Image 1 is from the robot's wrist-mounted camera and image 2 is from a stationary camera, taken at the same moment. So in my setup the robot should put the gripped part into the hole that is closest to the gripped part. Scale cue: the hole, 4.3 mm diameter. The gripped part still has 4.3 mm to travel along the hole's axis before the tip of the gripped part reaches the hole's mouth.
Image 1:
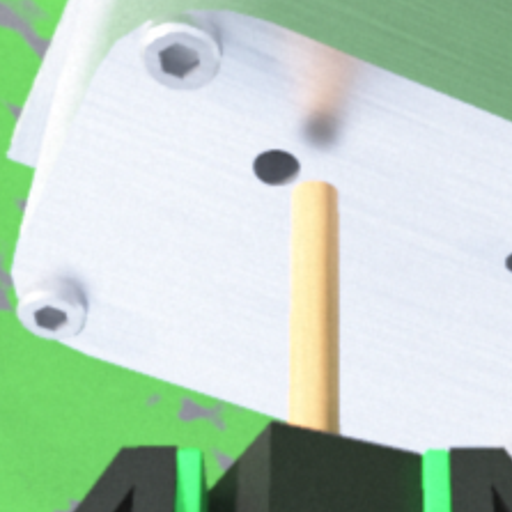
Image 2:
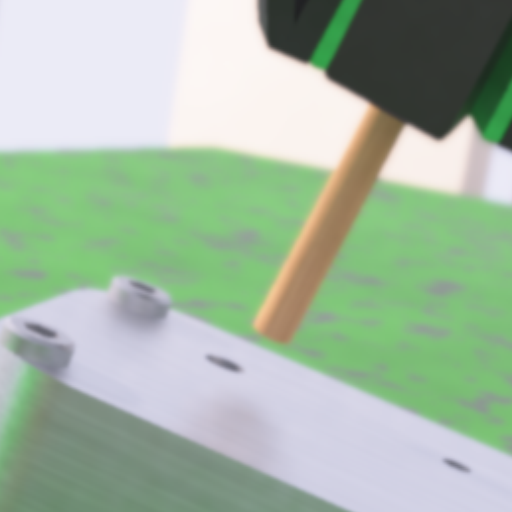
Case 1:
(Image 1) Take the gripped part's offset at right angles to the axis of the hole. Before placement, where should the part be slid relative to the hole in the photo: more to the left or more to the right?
It should be slid more to the left.

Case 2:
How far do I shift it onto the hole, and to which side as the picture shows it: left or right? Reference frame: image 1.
3.5 mm to the left

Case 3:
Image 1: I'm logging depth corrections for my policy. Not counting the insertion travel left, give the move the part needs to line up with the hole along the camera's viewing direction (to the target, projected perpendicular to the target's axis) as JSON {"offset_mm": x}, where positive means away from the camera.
{"offset_mm": 1.1}

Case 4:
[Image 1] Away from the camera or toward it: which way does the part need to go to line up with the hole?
away

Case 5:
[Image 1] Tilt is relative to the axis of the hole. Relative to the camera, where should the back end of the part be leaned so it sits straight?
Toward the camera

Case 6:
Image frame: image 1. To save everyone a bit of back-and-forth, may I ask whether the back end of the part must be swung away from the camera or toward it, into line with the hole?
Toward

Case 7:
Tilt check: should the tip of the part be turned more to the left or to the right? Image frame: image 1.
right

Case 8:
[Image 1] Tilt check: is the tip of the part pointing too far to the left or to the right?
left
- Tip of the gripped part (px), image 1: [315, 194]
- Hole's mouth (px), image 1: [276, 168]
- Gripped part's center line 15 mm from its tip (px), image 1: [314, 342]
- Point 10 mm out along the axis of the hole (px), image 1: [269, 246]
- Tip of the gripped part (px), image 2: [272, 332]
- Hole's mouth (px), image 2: [225, 363]
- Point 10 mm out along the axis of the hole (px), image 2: [262, 271]
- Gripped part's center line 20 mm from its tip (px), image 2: [363, 159]
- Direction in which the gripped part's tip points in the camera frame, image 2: [-0.42, 0.81, 0.40]
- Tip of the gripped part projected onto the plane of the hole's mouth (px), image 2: [256, 372]
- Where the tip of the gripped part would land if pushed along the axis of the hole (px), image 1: [317, 161]

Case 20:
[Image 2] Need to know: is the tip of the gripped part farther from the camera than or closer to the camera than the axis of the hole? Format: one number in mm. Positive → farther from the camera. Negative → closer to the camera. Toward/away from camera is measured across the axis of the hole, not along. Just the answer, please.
1.9

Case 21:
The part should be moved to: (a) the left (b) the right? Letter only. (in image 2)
a

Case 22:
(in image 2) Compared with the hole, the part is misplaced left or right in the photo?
Right
